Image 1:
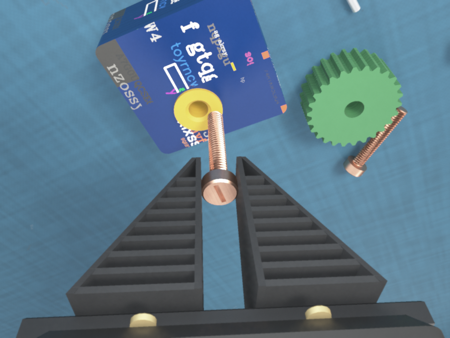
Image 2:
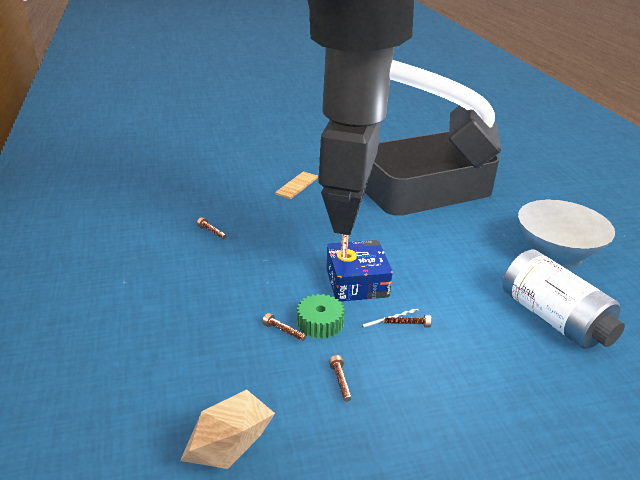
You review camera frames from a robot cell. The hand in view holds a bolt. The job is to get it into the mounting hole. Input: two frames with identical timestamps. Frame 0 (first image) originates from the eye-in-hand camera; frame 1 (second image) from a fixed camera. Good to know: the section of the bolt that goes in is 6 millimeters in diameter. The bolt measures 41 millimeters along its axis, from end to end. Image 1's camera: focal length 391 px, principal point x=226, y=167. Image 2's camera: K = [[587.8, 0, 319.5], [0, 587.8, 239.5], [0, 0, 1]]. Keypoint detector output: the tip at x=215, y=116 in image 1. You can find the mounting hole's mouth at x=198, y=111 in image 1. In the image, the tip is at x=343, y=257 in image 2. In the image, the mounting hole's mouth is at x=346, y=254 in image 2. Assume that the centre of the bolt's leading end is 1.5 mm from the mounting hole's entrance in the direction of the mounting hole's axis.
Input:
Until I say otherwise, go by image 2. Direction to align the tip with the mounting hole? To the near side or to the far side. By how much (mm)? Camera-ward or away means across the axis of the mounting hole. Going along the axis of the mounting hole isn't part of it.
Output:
6 mm to the far side
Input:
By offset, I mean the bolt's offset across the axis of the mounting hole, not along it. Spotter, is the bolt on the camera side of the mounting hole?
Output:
Yes
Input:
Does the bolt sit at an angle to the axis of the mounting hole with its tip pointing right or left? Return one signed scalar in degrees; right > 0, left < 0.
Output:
0
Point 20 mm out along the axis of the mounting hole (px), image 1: x=198, y=144
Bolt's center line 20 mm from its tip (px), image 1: x=217, y=150
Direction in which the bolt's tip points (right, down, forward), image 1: [-0.06, -0.67, 0.74]
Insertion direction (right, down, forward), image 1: [-0.06, -0.67, 0.74]
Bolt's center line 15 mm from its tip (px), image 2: x=344, y=243
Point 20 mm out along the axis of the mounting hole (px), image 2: x=348, y=237
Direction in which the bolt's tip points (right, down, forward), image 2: [-0.03, 0.83, 0.55]
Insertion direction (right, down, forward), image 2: [-0.03, 0.83, 0.55]
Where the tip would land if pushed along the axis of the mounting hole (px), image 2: x=343, y=258
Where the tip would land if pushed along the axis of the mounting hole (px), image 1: x=214, y=114
